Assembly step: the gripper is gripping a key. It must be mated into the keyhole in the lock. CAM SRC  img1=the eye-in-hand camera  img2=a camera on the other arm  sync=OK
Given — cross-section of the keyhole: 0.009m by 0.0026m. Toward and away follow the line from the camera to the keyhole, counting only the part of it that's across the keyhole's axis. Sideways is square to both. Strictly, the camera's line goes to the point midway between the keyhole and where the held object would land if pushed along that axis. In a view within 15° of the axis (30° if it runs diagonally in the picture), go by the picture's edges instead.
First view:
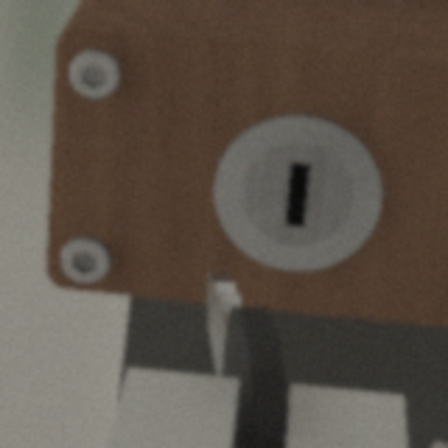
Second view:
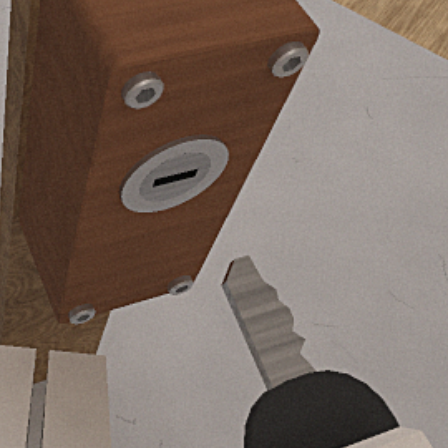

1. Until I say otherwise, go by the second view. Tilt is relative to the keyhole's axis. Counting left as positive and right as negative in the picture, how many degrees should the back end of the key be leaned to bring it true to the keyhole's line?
-5.1°

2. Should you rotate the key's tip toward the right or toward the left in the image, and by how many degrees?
Toward the left, 5.1°

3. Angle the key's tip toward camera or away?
away

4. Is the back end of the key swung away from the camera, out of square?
Yes

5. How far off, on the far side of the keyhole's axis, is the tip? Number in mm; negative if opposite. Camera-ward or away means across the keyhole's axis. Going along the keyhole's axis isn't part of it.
-8.2

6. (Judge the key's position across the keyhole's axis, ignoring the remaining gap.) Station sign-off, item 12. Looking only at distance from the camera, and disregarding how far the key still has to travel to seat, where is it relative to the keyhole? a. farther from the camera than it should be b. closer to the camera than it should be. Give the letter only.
b
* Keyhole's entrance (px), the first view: [297, 194]
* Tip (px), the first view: [217, 281]
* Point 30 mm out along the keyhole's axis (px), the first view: [290, 307]
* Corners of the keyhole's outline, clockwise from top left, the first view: [290, 161], [310, 163], [304, 227], [284, 225]
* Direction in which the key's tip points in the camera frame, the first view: [-0.12, -0.30, 0.95]
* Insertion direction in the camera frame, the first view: [0.06, -0.28, 0.96]
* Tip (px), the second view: [239, 259]
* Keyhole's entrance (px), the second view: [175, 177]
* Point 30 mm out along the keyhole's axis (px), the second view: [254, 320]
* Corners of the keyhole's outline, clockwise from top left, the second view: [154, 179], [198, 168], [194, 176], [152, 187]
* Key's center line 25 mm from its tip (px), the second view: [311, 416]
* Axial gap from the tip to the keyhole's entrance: 22.7 mm
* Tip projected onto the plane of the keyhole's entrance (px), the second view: [178, 151]
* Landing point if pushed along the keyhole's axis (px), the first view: [231, 199]
